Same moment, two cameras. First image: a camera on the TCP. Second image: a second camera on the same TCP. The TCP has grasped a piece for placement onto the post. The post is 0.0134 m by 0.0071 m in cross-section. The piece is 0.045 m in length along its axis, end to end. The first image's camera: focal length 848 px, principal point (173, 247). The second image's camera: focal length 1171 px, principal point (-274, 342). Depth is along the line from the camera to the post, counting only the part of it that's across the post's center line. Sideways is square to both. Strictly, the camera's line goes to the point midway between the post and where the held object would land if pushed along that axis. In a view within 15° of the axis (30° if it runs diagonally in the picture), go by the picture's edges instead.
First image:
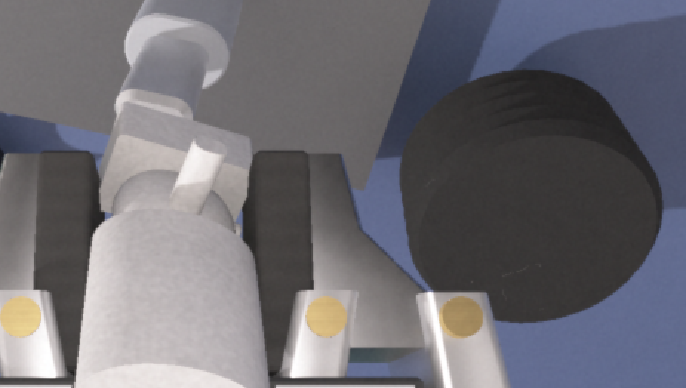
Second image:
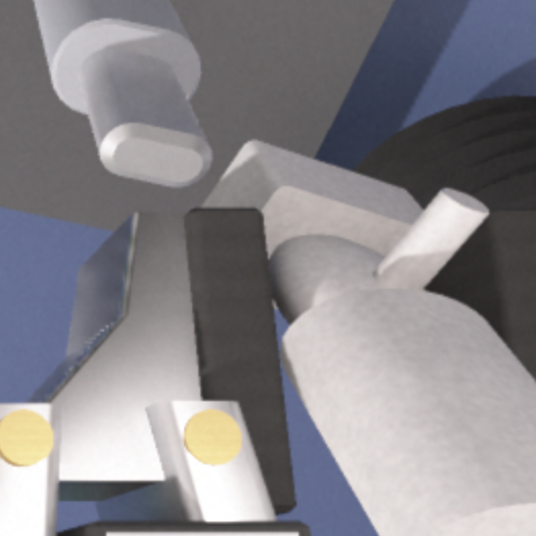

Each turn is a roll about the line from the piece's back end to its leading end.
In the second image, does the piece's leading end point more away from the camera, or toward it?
Away
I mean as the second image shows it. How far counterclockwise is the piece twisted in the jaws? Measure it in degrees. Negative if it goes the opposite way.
-19
